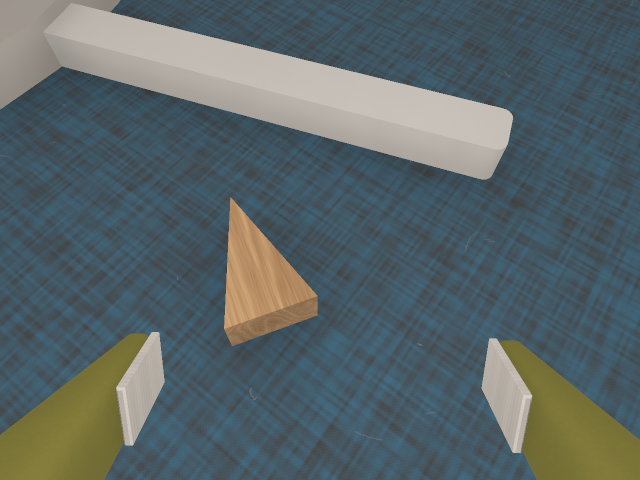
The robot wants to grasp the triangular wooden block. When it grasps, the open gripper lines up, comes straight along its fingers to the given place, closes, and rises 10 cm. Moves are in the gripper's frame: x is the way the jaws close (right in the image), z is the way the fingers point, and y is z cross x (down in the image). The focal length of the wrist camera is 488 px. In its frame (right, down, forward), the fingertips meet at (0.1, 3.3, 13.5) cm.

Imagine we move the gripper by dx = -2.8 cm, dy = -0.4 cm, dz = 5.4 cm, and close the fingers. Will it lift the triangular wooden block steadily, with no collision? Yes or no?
No

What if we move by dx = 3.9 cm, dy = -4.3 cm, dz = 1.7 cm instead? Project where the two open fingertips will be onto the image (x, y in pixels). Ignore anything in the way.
(308, 192) and (628, 197)
